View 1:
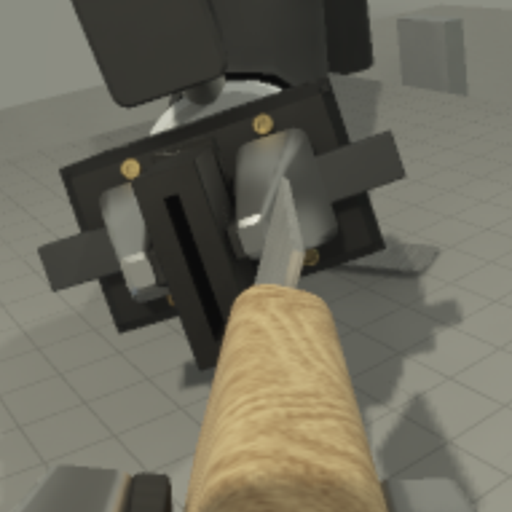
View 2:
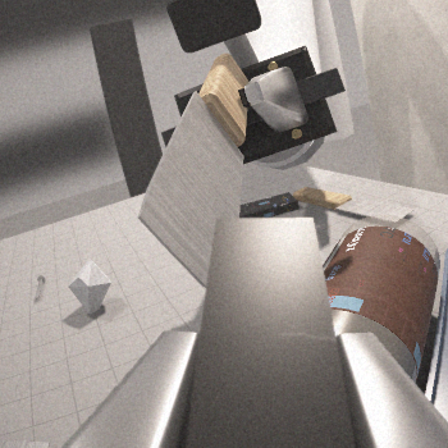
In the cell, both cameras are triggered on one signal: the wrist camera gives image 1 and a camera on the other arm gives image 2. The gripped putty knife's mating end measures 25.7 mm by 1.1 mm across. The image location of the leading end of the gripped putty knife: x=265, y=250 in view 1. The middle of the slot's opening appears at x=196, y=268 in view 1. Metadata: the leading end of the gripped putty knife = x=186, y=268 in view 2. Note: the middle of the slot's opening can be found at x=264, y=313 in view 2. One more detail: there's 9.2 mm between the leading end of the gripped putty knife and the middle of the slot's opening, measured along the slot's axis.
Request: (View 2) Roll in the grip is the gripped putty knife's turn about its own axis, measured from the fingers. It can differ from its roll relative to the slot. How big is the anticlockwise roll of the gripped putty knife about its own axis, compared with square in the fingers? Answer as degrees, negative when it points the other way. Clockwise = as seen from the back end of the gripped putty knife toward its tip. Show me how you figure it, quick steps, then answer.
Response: Across its tip, its midline runs from x=138, y=217 to x=229, y=310
Square in the fingers, that would run from x=151, y=211 to x=217, y=313
So it's rolled about 12° clockwise
Final answer: -12

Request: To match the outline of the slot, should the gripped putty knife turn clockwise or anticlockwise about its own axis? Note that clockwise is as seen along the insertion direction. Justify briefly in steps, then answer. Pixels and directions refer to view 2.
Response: Across its tip, its midline runs from x=138, y=217 to x=229, y=310
Matched to the slot, that would run from x=178, y=207 to x=194, y=315
So it's rolled about 33° clockwise
Final answer: anticlockwise

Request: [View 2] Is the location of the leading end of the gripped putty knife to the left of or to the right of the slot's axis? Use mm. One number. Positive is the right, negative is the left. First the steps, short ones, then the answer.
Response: Tip at x=186, y=268, slot at x=264, y=313
Gap along the axis ≈ 9.2 mm
Pushed straight in, it lands at x=178, y=307
Its miss has a component of 86.3 px to the left
Scale that way ≈ 6.61 px/mm
Offset = 86.3 / 6.61 = 13.1 mm
Final answer: -13.1
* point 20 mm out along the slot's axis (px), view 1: x=186, y=296
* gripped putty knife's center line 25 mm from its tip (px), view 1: x=264, y=285
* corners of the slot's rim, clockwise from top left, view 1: x=163, y=198, x=178, y=193, x=230, y=337, x=215, y=341
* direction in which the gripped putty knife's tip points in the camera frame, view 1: [0.01, 0.02, 1.00]
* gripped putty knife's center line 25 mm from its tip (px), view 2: x=203, y=192
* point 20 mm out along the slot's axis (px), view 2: x=263, y=235
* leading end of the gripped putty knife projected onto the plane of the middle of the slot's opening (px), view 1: x=265, y=240
